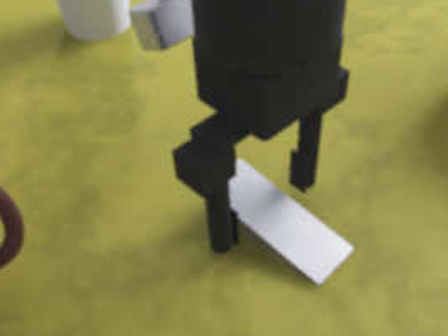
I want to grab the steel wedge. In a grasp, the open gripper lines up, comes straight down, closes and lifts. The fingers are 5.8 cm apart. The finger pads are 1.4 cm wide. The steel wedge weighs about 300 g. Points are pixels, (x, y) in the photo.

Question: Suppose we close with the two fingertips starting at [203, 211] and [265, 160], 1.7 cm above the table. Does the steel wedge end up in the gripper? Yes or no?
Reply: Yes
